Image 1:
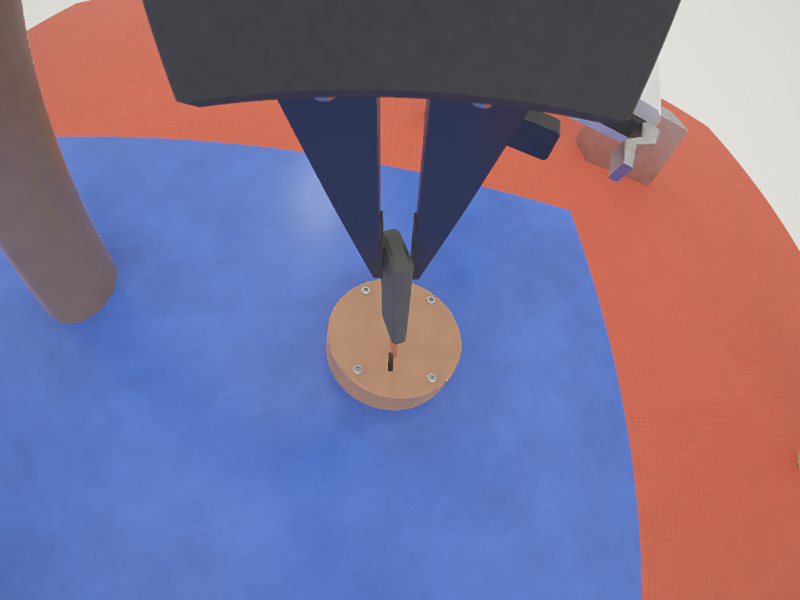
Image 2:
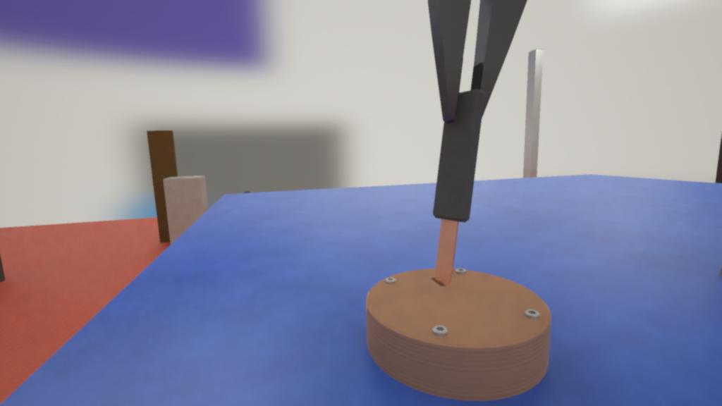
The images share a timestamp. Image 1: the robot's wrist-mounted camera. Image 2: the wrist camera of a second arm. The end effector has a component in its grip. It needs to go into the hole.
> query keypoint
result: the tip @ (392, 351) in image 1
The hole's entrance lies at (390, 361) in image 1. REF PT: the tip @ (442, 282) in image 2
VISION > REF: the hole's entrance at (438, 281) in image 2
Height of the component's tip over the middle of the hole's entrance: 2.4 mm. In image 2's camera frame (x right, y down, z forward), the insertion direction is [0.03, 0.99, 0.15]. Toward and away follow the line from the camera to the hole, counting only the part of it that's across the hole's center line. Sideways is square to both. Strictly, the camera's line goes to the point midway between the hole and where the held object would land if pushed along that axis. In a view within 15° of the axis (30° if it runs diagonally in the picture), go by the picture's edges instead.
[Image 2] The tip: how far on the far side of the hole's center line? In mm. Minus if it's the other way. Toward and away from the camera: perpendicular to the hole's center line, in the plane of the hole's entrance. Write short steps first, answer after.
Image 2: tip at (442, 282), hole at (438, 281)
Image 1: tip at (392, 351), hole at (390, 361)
Let g be the gap along the axis, d the offset away from image 2's camera, and s the offset to the right in image 2
s ≈ 2.5 mm
In image 2 it looks 0.0 mm out along the axis: 0.93 g + 0.37 d = 0.0
In image 1 it looks 6.7 mm out along the axis: 0.46 g - 0.87 d + 0.15 s = 6.7
Solving: g = 2.4 mm, d = -6.0 mm
Final answer: -6.0
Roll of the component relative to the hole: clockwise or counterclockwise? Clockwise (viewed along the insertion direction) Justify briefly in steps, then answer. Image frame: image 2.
Across its tip, its midline runs from (435, 279) to (449, 284)
Matched to the hole, that would run from (438, 279) to (447, 284)
So it's rolled about 21° counterclockwise
Final answer: counterclockwise
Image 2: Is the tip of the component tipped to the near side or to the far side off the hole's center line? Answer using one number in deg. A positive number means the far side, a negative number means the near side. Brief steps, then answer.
If it were straight, the component would be seen about 69° from end-on
It's seen about 78° from end-on
Its top leans 78 - 69 = 9° to the far side, so its tip points to the near side
Final answer: -9
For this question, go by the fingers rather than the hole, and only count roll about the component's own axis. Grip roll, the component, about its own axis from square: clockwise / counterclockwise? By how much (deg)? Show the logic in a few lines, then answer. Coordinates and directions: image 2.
Across its tip, its midline runs from (435, 279) to (449, 284)
Square in the fingers, that would run from (438, 279) to (447, 284)
So it's rolled about 20° counterclockwise
Final answer: 20° counterclockwise
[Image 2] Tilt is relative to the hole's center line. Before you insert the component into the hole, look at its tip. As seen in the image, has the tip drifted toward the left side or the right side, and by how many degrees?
The left side, 6 degrees
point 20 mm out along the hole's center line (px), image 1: (396, 348)
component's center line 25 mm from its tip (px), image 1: (393, 335)
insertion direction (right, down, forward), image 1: [-0.20, 0.56, 0.80]
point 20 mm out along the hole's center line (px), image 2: (438, 249)
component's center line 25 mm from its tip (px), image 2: (447, 239)
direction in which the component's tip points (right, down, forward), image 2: [-0.11, 0.99, 0.02]
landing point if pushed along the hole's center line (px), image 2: (442, 285)
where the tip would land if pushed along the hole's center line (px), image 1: (392, 353)
